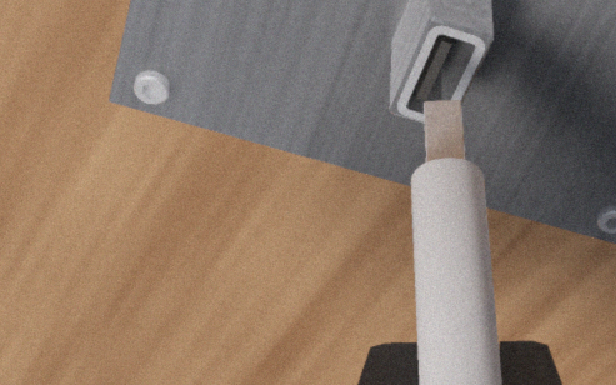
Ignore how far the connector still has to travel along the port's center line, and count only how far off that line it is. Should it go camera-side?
No.
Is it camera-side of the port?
Yes.
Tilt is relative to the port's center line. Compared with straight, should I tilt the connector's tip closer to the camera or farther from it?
Farther from the camera.
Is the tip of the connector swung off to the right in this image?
No.
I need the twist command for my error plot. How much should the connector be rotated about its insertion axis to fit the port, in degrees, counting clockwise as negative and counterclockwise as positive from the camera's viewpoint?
-21.8°
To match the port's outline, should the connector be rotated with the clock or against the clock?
with
